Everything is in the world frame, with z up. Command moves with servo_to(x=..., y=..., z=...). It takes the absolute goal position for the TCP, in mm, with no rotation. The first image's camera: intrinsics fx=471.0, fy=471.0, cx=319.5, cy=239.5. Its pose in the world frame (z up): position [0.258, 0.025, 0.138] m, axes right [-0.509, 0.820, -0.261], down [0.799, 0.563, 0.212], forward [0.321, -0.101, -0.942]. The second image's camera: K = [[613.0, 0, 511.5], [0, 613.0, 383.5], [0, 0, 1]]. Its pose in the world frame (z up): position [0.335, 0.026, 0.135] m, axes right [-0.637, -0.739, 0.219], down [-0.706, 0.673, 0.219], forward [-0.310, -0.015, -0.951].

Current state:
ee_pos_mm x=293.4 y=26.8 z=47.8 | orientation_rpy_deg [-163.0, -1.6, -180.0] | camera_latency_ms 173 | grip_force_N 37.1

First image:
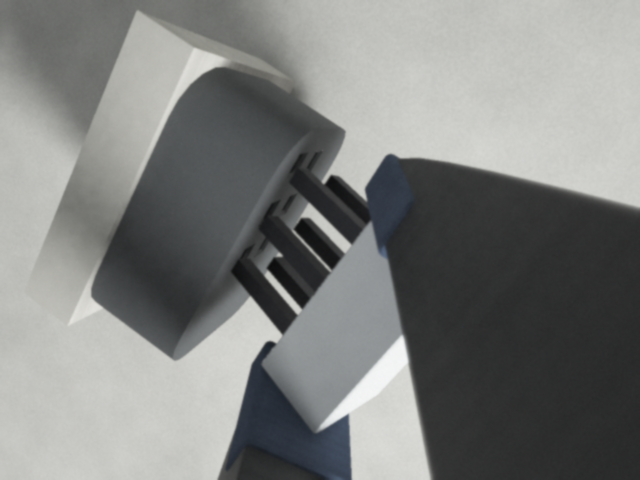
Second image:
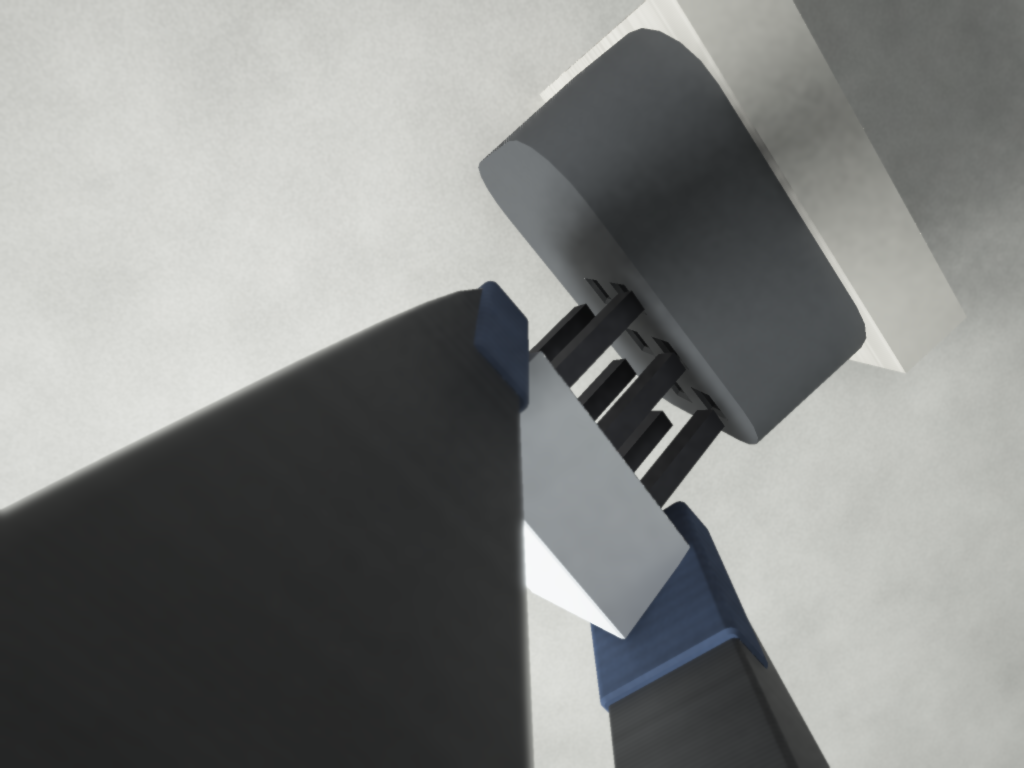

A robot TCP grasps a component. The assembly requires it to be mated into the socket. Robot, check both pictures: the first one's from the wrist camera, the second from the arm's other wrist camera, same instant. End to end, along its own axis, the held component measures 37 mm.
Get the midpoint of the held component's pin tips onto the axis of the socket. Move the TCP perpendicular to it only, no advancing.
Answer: servo_to(x=293.0, y=26.8, z=43.5)
